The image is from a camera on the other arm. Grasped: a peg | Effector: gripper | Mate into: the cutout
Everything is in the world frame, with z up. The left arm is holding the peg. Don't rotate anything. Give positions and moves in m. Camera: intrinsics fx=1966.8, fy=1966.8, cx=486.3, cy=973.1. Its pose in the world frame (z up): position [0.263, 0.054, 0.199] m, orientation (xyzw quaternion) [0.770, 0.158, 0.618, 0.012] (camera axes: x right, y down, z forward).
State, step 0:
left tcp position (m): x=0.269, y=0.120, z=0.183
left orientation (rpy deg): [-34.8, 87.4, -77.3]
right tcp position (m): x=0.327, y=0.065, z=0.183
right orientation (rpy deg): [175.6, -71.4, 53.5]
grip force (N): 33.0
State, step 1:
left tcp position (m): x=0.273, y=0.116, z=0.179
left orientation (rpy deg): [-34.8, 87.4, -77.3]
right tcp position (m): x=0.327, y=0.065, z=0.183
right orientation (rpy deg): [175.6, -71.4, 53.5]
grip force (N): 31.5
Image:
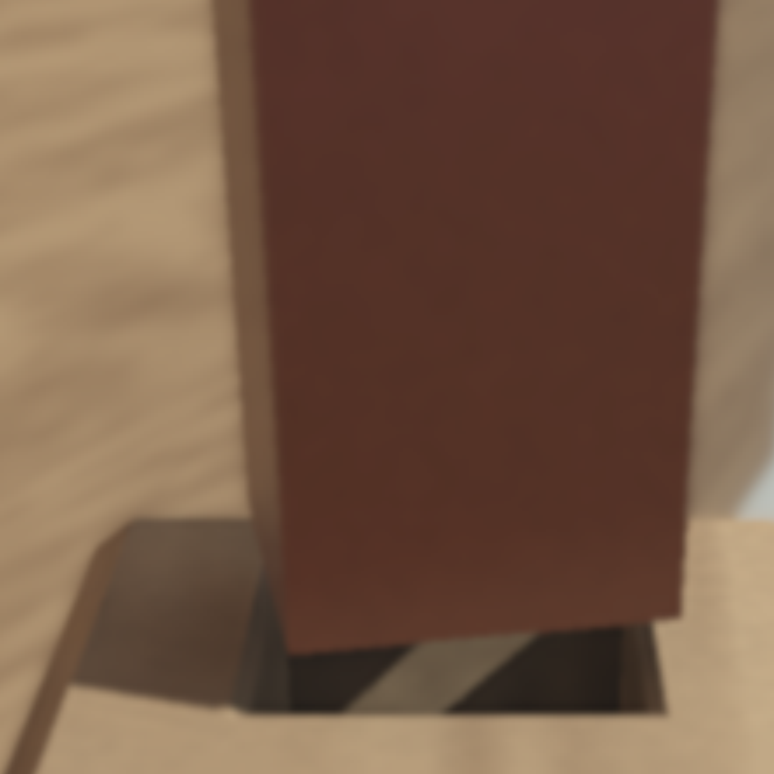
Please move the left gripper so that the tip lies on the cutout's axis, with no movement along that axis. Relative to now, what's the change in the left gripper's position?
x=0.000, y=0.000, z=0.000
